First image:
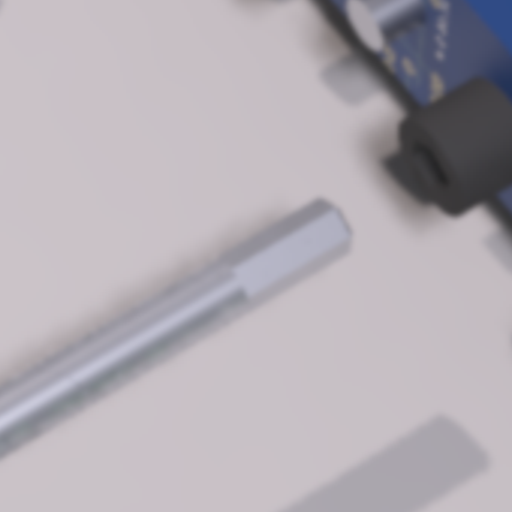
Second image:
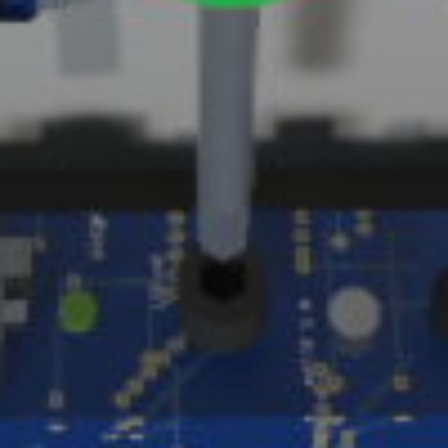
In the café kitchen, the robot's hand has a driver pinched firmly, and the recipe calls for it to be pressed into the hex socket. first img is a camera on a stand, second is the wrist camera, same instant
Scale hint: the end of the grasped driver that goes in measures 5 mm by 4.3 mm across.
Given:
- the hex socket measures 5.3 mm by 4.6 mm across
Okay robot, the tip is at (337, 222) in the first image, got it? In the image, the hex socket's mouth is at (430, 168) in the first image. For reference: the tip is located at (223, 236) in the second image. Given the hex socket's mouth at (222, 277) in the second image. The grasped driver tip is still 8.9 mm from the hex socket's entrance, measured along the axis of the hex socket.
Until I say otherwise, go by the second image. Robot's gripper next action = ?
It's lined up and straight, so guide it straight in.
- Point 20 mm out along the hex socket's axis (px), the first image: (219, 293)
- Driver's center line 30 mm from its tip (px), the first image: (12, 414)
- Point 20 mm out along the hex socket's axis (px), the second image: (224, 181)
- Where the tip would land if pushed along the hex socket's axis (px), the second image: (222, 277)
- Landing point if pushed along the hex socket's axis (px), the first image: (430, 168)
